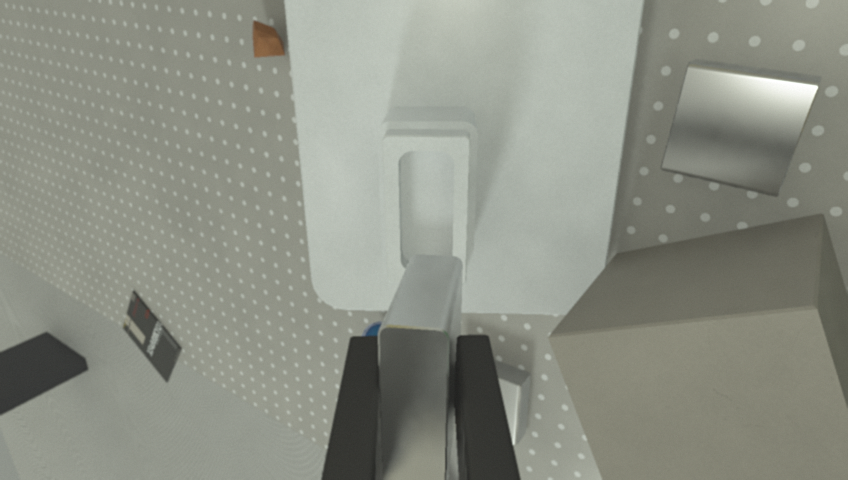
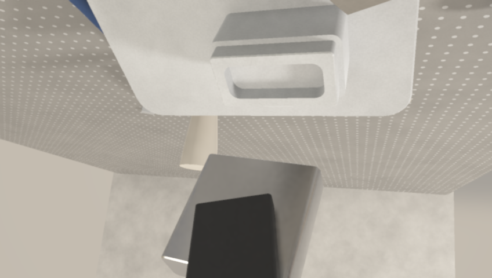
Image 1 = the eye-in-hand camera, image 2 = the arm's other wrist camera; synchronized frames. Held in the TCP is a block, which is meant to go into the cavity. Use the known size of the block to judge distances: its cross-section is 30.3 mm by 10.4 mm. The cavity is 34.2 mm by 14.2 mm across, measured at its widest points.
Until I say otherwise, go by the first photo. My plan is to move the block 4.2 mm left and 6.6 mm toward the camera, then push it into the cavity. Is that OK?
No. Swing the block's tail end 5° right and 5° away from the camera, pivoting on its leading end. Then make that move, and slide it straight in.
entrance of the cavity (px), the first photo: [426, 214]
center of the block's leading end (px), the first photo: [435, 325]
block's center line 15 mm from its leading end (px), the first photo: [425, 365]
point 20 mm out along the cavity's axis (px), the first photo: [422, 246]
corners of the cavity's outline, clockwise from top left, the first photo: [397, 150], [454, 151], [452, 272], [400, 271]
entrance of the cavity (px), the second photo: [273, 82]
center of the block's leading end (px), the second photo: [264, 170]
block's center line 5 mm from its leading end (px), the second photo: [259, 186]
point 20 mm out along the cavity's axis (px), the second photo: [260, 122]
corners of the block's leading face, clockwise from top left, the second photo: [207, 152], [320, 165], [324, 190], [218, 175]
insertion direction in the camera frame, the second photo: [0.24, -0.71, 0.67]
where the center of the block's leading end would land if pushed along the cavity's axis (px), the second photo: [291, 72]
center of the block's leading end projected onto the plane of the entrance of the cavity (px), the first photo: [440, 238]
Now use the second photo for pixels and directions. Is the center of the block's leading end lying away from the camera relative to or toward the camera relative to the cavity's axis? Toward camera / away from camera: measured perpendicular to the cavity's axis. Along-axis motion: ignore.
toward
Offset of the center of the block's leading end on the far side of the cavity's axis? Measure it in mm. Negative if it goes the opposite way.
-6.0
